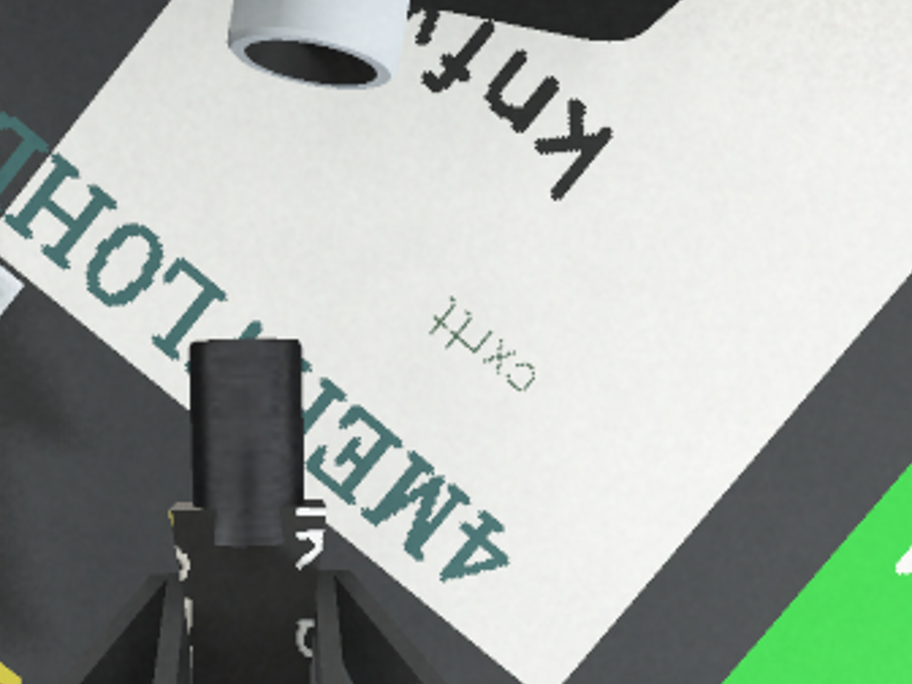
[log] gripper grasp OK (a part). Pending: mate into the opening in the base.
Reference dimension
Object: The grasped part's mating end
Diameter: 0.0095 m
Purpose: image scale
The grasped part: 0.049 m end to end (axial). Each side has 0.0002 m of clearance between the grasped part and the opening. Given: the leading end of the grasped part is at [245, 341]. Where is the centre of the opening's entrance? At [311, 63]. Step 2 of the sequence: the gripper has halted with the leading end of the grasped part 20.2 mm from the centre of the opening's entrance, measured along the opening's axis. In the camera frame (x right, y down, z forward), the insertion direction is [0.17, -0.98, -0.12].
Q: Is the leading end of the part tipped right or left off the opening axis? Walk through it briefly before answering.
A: Leading end at [245, 341]
20 mm back along its center line: [250, 578]
If it were straight, that would be at [205, 575]
The difference has a component of 44.6 px right
At about 11.71 px/mm, that's 44.6 / 11.71 = 3.8 mm
Its back end leans asin(3.8 / 20) = 11° that way, so its leading end points left
Answer: left
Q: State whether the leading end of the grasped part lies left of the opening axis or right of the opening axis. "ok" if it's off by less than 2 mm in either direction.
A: ok
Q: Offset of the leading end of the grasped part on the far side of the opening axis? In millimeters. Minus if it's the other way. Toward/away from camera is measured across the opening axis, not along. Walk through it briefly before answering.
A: Leading end at [245, 341], opening at [311, 63]
Gap along the axis ≈ 20.2 mm
Pushed straight in, it lands at [287, 93]
Its miss has a component of 33.4 px farther from the camera
Scale that way ≈ 3.47 px/mm
Offset = 33.4 / 3.47 = 9.6 mm
Answer: 9.6
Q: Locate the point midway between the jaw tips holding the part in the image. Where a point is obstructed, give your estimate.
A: [252, 607]
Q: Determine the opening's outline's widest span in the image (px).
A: 135
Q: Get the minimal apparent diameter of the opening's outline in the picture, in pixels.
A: 38
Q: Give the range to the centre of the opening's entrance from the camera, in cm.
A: 9.7 cm
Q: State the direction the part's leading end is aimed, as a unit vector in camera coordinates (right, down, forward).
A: [-0.02, -0.99, -0.13]
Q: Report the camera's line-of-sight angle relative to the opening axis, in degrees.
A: 75
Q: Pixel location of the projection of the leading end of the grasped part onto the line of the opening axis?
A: [264, 338]
